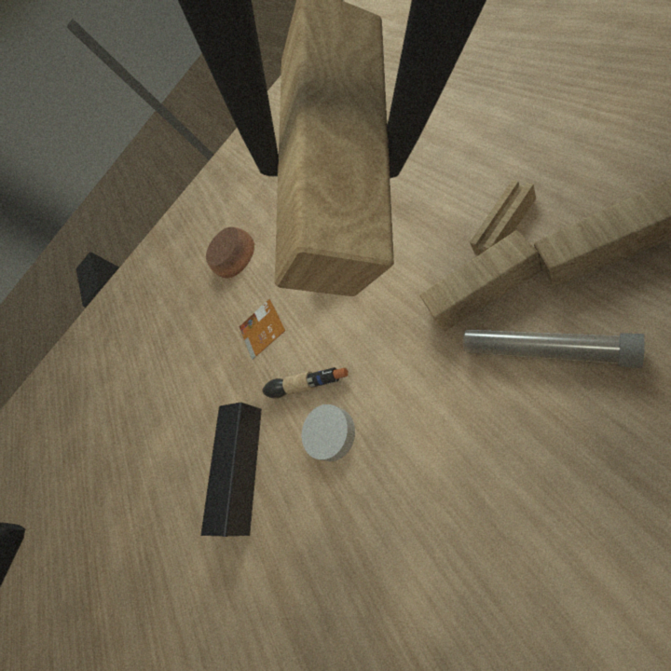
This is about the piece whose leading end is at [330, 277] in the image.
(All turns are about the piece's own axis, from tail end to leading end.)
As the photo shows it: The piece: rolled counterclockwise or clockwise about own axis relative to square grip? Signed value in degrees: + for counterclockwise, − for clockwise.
-19
